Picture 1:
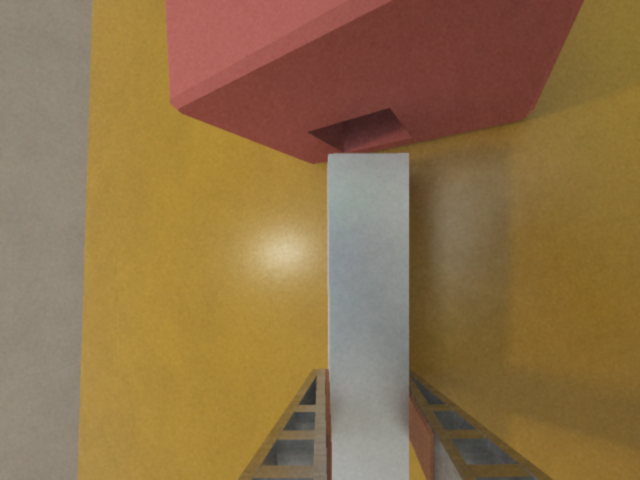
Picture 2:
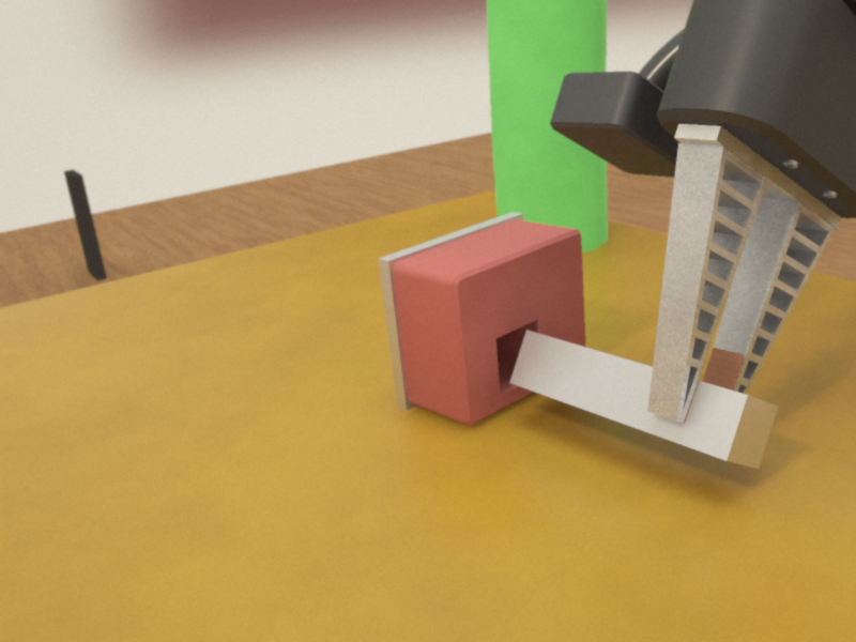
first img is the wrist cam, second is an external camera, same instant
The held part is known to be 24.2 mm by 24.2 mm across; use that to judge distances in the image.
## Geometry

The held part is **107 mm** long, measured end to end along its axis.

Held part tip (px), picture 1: (362, 163)
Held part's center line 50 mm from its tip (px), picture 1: (362, 307)
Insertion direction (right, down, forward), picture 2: [-0.67, -0.20, 0.71]
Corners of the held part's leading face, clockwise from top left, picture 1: (328, 153), (409, 153), (388, 171), (326, 172)
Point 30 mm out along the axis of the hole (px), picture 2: (571, 372)
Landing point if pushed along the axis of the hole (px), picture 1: (361, 134)
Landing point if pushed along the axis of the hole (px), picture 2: (518, 356)
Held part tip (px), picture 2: (535, 361)
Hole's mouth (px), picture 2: (519, 357)
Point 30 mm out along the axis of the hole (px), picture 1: (365, 221)
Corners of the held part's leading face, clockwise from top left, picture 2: (526, 329), (560, 341), (544, 392), (509, 382)
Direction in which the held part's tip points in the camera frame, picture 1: [-0.01, -1.00, -0.03]
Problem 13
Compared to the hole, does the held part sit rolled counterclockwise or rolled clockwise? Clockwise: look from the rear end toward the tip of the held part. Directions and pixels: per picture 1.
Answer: Clockwise
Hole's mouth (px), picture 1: (362, 135)
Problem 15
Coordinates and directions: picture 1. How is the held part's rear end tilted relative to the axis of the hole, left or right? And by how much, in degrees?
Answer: Left, 2°
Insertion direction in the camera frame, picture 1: [-0.04, -1.00, -0.01]
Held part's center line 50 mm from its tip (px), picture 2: (625, 391)
